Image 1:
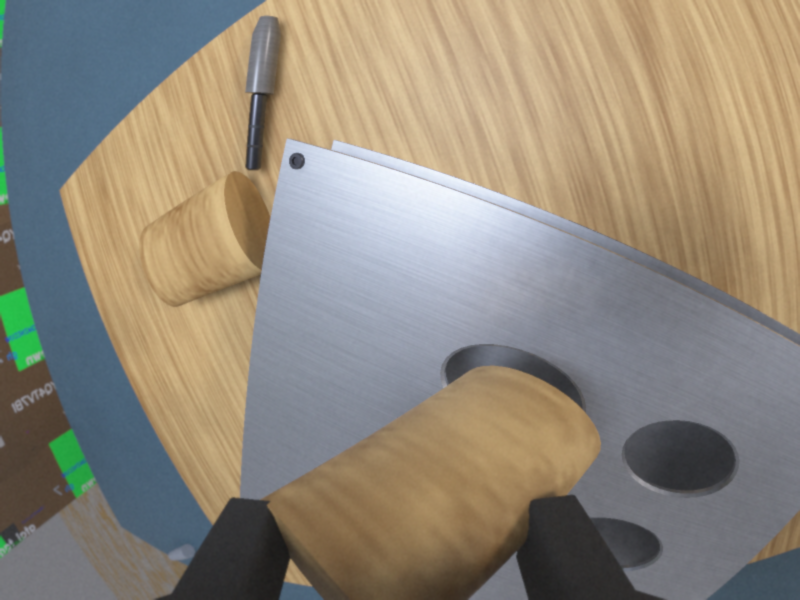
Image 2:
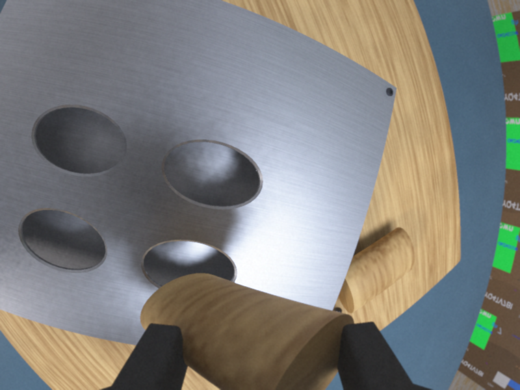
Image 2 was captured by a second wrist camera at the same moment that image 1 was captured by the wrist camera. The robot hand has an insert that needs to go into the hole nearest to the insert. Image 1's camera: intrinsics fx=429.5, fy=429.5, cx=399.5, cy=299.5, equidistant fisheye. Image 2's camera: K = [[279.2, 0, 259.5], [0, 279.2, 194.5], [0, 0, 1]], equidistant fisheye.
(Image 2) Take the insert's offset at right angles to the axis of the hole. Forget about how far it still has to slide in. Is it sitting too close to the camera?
No

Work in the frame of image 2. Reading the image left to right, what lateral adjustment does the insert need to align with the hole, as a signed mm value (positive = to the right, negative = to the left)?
+4.8 mm

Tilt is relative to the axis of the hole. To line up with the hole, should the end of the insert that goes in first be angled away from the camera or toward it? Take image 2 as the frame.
toward

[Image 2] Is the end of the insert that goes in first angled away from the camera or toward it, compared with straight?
away

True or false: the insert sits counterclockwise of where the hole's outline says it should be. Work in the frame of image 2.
True.

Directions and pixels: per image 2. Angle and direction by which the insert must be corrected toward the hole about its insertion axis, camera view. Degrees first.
17.9° clockwise

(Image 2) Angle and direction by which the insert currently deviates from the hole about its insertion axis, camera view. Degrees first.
17.9° counterclockwise

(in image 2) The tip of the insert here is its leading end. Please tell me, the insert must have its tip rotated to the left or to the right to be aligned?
To the right.
